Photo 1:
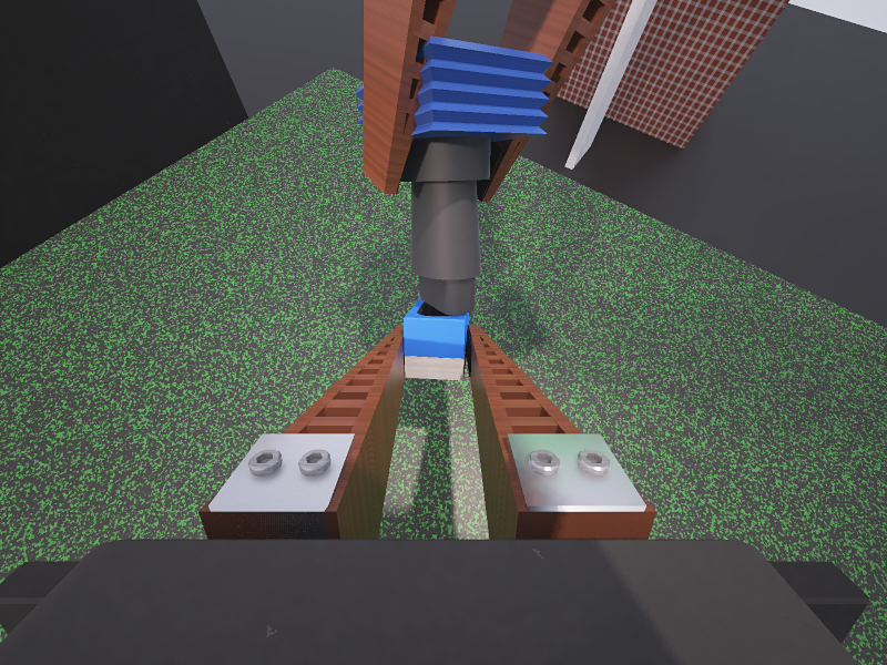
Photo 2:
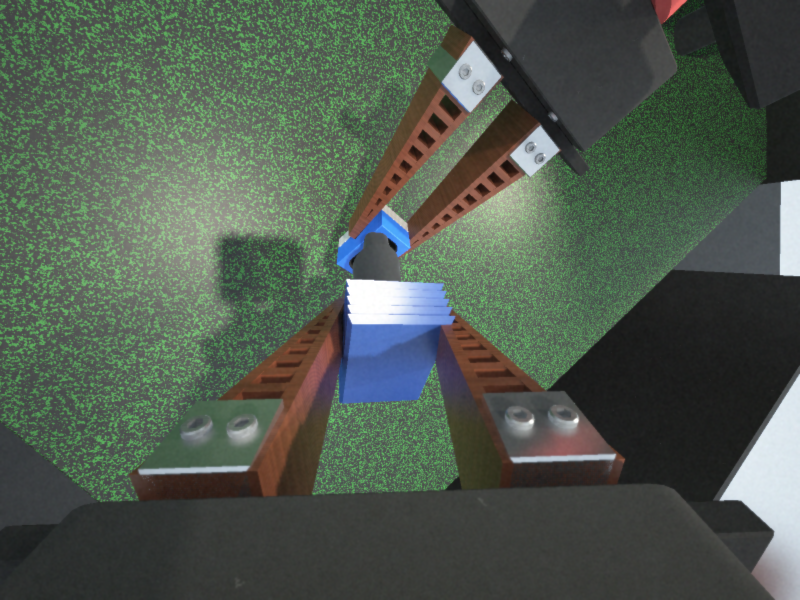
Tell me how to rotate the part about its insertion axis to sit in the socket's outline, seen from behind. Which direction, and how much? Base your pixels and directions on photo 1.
Clockwise, 36 degrees
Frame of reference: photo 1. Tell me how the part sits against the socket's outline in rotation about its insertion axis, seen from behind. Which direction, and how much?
Counterclockwise, 36 degrees
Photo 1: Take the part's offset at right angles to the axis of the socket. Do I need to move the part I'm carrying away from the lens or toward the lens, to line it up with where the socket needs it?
I need to move it away from the lens.
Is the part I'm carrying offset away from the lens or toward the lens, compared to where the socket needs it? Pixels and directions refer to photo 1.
It's offset toward the lens.
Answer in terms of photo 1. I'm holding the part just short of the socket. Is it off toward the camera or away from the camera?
It's off toward the camera.
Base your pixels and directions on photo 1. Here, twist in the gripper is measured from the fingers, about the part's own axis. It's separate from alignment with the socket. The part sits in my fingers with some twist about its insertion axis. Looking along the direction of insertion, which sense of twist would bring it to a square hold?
Counterclockwise
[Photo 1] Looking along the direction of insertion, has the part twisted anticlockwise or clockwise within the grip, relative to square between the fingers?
clockwise
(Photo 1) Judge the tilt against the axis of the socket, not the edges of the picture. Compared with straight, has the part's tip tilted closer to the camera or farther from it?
Farther from the camera.
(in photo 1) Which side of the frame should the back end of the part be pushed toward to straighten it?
Right
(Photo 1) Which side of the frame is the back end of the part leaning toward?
Left
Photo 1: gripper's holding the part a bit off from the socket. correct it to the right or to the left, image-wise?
to the left
